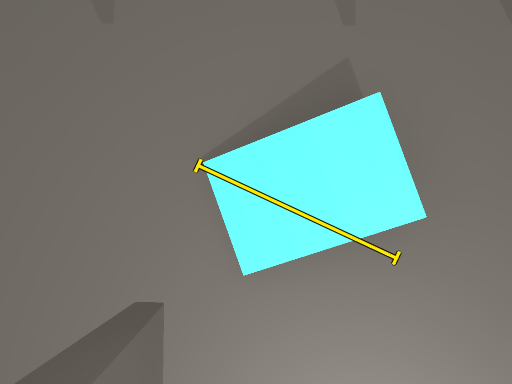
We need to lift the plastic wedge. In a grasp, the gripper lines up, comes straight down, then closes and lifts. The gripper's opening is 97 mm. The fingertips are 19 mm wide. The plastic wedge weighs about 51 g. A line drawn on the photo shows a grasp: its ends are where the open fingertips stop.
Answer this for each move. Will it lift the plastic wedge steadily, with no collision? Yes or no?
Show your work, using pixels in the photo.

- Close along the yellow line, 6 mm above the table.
Open fingertips: [198, 165] and [396, 258]
Way in: clear.
The fingers overlap it by 13 mm from their tips.
They meet a corner or a slope.
That's too steep for friction to hold.
Answer: No
